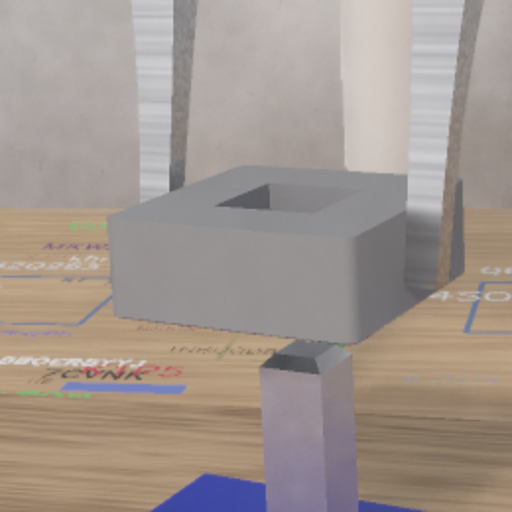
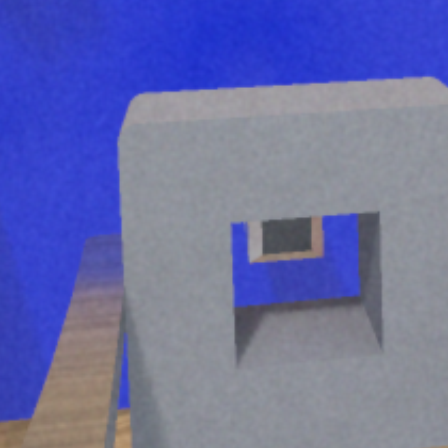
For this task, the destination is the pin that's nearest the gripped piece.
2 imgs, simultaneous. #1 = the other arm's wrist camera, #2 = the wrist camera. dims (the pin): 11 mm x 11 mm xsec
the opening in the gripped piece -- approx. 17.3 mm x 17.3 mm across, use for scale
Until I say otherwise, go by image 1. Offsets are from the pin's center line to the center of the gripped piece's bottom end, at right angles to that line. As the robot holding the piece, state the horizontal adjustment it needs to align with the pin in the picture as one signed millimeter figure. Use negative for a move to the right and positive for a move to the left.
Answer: -1.2 mm

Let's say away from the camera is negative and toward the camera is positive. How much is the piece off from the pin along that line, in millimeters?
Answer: +2.1 mm
